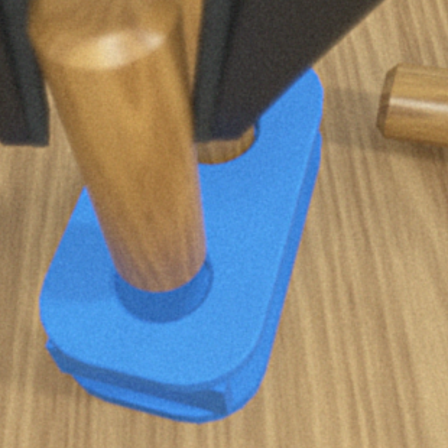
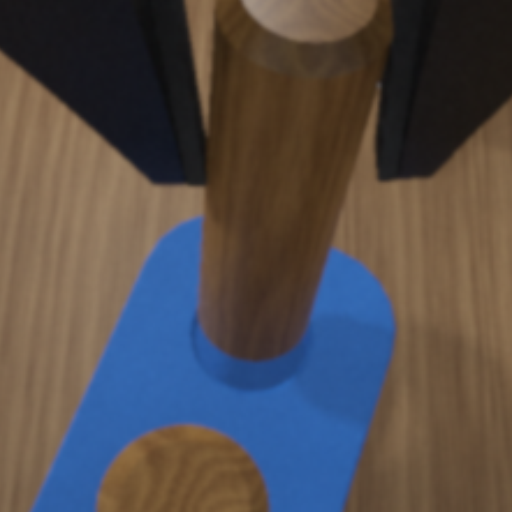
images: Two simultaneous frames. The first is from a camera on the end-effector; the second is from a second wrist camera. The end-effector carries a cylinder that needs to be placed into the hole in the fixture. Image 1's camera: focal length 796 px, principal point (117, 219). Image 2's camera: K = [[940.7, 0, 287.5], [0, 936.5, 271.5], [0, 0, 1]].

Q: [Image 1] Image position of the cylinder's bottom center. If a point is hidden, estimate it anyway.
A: (159, 252)
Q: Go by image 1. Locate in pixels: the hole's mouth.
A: (160, 276)
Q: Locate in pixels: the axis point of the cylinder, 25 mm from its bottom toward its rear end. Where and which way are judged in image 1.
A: (140, 171)
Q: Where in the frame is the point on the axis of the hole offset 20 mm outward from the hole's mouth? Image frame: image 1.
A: (140, 207)
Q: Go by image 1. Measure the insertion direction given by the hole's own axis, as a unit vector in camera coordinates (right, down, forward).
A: [0.19, 0.55, 0.82]
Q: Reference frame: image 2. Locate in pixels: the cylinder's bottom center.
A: (252, 316)
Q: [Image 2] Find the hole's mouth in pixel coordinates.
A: (252, 335)
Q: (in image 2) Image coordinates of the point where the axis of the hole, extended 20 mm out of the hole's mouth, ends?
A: (272, 281)
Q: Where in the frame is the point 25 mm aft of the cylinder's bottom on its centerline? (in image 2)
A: (270, 213)
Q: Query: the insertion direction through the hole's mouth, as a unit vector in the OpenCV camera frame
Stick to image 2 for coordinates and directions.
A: [-0.15, 0.38, 0.91]
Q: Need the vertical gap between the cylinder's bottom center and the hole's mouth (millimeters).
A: 7.4 mm
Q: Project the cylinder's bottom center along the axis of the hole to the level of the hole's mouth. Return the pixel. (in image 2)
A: (246, 334)
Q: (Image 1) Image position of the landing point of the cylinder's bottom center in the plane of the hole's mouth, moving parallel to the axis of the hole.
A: (166, 275)
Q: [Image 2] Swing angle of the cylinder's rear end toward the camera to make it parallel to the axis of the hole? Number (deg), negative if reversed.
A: 5.5
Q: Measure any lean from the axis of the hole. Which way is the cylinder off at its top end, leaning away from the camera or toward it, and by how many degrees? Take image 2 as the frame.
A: Away from the camera, 5.5°
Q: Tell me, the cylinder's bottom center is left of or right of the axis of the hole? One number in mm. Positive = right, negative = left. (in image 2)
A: -0.8
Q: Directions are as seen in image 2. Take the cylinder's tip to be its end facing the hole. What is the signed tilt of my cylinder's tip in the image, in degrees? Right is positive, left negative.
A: 4.5°
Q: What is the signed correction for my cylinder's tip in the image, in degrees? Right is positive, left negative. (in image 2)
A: -4.5°
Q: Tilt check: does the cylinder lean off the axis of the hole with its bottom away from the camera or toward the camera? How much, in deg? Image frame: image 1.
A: Away, 7.0 degrees
